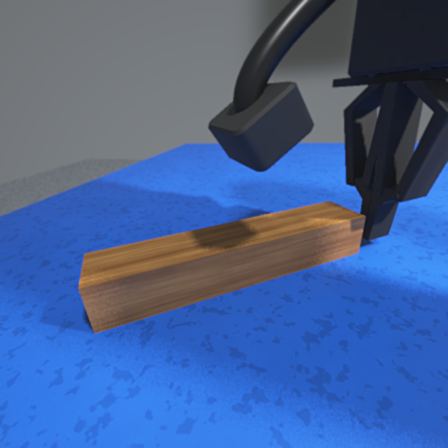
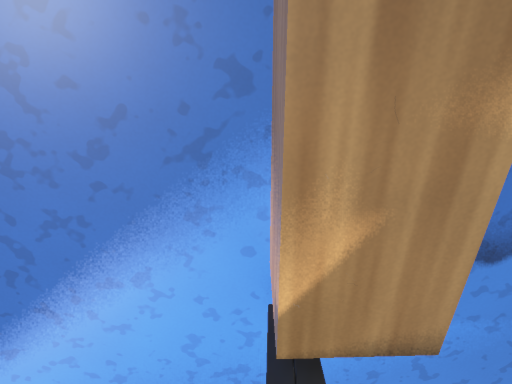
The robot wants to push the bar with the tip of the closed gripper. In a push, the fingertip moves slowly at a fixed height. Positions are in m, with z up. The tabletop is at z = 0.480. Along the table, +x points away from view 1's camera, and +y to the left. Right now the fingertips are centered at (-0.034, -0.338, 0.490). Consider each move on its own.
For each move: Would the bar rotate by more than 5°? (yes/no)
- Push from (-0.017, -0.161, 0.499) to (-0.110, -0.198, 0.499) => yes
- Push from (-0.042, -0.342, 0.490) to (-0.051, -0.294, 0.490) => no
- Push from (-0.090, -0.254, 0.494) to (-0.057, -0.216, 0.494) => no
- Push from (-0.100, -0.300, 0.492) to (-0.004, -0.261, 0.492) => yes
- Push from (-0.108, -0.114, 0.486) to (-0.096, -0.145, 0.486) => no
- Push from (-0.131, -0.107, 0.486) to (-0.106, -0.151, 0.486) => no
